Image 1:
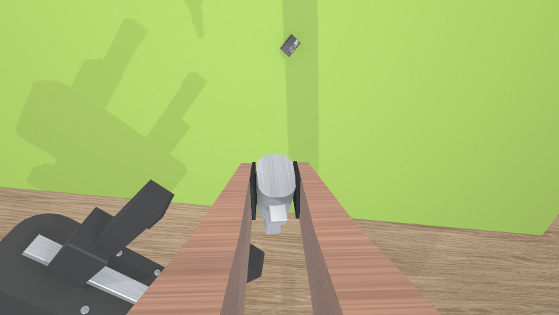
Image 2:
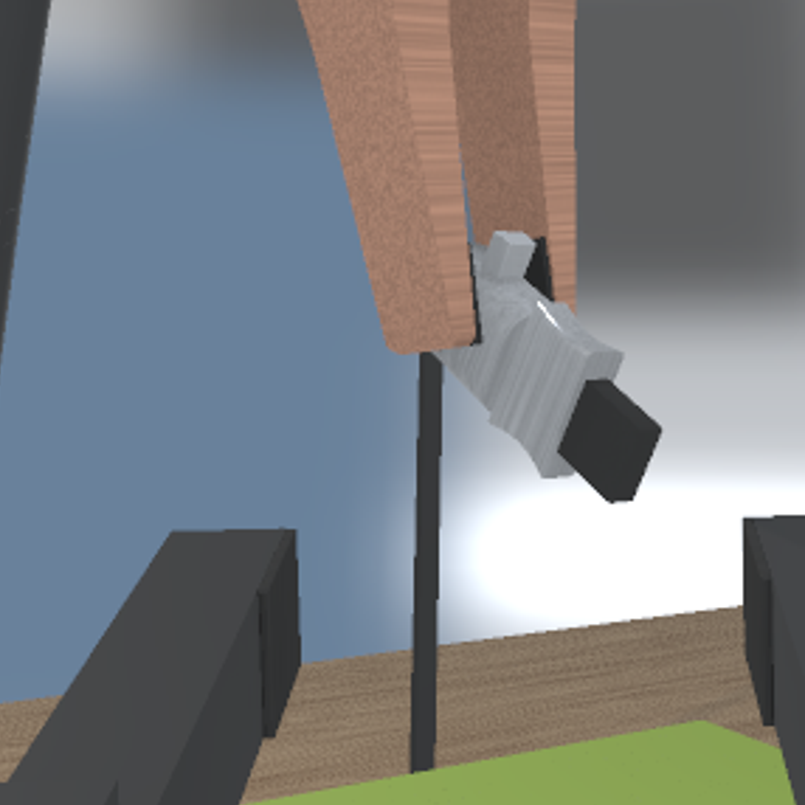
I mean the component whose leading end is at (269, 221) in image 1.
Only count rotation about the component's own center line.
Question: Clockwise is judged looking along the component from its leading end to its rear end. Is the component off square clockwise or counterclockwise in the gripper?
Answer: Clockwise

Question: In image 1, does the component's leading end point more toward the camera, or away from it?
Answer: Away
